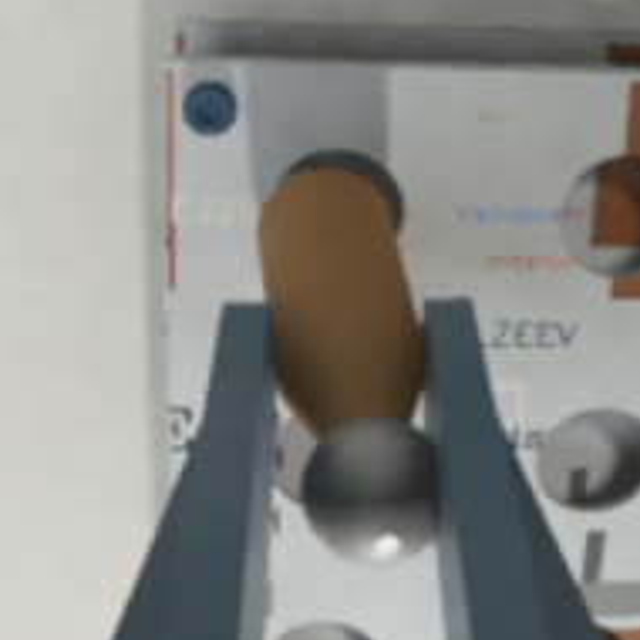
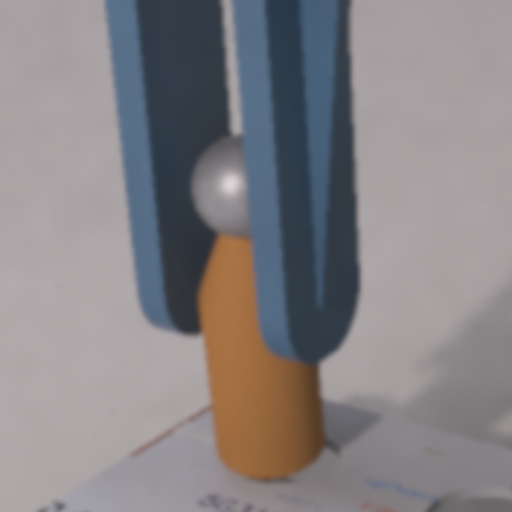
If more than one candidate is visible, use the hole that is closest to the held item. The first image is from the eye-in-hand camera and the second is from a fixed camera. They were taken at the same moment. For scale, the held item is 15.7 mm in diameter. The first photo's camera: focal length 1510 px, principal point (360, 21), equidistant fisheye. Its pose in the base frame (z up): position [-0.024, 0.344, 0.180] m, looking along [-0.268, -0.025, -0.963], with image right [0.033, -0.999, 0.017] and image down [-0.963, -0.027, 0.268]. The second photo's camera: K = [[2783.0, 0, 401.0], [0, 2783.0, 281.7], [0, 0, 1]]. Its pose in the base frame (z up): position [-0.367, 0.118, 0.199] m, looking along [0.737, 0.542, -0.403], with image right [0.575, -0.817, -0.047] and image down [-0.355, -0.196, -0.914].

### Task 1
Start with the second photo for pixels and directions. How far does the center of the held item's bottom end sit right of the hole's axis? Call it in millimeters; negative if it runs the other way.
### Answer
-1.8
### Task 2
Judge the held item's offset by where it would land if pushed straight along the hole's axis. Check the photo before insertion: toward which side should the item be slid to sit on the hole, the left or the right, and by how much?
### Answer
The right, 1.8 mm
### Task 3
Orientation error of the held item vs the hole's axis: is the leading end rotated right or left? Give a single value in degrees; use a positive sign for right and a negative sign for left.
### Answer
1.2
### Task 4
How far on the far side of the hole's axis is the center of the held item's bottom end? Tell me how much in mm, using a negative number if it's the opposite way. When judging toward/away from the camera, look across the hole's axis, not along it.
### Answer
0.3
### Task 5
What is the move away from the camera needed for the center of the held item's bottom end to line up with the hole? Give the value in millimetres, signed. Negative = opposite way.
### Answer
-0.3
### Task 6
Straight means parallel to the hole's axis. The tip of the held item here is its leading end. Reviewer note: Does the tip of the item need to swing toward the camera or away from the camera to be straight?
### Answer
The tip needs to swing 12.3° toward the camera.
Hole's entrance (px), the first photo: (337, 212)
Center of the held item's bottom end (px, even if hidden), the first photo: (323, 225)
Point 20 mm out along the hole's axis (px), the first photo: (337, 286)
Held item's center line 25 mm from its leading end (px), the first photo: (349, 359)
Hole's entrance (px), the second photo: (284, 456)
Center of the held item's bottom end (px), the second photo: (271, 446)
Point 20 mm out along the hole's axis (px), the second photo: (275, 329)
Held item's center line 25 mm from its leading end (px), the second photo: (256, 305)
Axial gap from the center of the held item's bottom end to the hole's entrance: 1.7 mm
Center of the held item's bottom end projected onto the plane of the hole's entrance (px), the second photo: (272, 456)
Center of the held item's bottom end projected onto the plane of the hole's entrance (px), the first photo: (323, 219)
